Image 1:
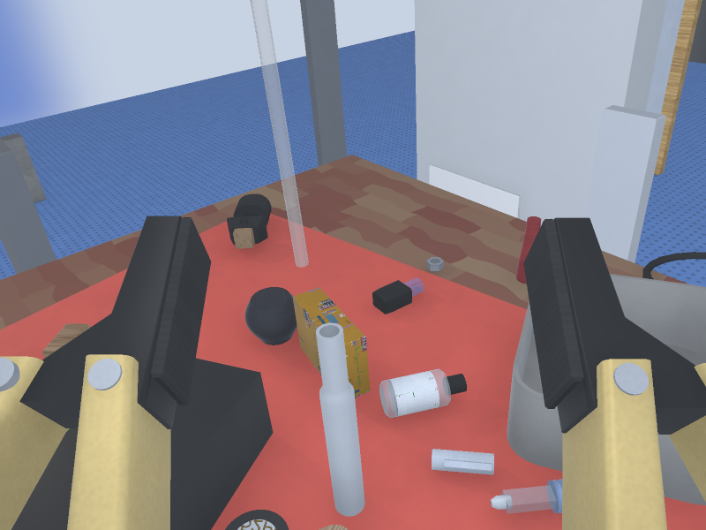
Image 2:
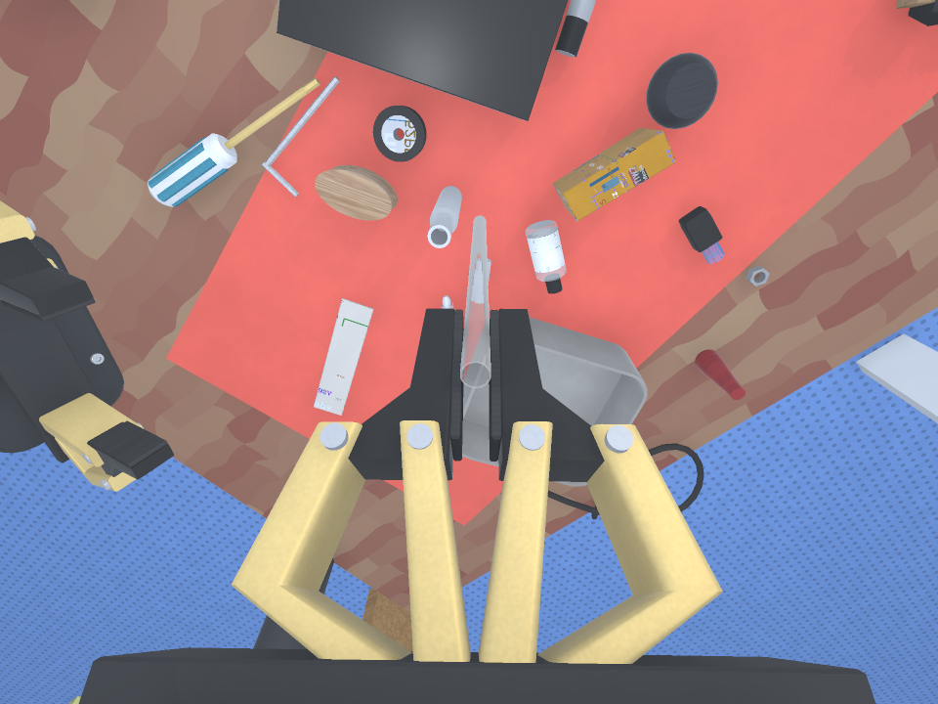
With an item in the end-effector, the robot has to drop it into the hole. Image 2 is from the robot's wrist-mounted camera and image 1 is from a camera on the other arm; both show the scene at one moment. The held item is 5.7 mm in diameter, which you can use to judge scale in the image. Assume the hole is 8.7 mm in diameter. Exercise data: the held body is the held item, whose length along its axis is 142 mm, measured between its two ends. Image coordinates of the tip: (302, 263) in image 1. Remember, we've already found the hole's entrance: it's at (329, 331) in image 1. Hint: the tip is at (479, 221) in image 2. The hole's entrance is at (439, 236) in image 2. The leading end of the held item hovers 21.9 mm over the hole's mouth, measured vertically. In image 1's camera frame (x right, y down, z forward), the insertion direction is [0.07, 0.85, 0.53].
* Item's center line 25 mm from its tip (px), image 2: (479, 233)
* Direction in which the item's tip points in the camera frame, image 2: [0.03, -0.45, 0.89]
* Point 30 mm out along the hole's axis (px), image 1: (322, 272)
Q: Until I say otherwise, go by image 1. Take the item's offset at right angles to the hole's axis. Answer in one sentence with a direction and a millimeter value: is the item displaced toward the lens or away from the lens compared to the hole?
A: It is displaced 22 mm away from the lens.
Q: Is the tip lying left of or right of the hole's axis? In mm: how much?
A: 8 mm left
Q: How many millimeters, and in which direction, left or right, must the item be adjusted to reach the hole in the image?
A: 8 mm, right
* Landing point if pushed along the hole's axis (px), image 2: (479, 212)
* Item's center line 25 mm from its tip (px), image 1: (293, 213)
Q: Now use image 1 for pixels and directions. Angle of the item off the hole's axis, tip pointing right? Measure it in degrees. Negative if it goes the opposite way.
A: 1
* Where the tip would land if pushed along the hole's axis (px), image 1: (307, 304)
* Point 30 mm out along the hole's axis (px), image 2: (434, 253)
